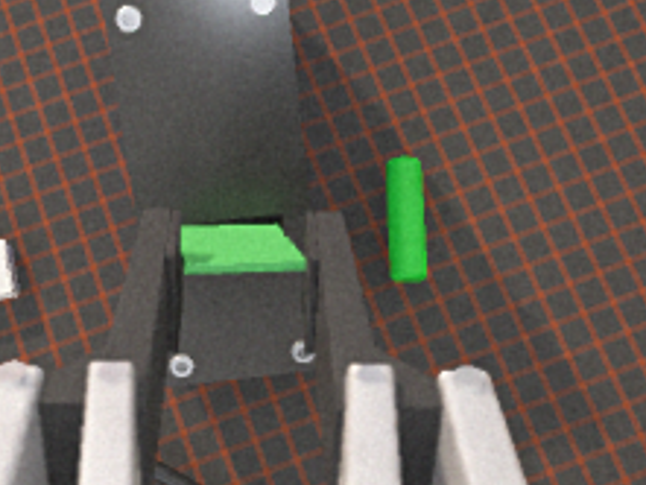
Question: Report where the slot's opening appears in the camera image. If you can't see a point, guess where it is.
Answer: (225, 231)
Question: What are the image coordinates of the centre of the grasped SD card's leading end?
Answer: (224, 229)
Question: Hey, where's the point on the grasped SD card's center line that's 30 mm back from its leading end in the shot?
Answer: (245, 264)
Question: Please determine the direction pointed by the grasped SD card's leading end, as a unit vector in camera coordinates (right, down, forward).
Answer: [-0.16, -0.22, 0.96]
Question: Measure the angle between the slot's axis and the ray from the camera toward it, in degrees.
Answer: 16 degrees
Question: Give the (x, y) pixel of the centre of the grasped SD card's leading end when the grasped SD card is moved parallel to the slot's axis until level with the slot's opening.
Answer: (225, 227)
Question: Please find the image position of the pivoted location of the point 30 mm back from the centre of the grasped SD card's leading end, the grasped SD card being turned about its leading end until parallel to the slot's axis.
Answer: (221, 270)
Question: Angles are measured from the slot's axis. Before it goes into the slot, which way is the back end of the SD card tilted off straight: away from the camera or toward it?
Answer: The back end is tilted 3° toward the camera.
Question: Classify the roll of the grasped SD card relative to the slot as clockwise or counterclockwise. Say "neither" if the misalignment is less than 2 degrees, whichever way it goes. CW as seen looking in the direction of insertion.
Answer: Clockwise
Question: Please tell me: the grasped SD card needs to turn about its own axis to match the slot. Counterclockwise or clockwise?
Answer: Counterclockwise
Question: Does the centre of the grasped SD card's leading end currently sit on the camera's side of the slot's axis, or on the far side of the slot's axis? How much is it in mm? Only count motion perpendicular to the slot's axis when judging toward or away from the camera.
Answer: Camera's side, 1 mm
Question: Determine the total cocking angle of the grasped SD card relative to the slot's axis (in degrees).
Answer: 9 degrees
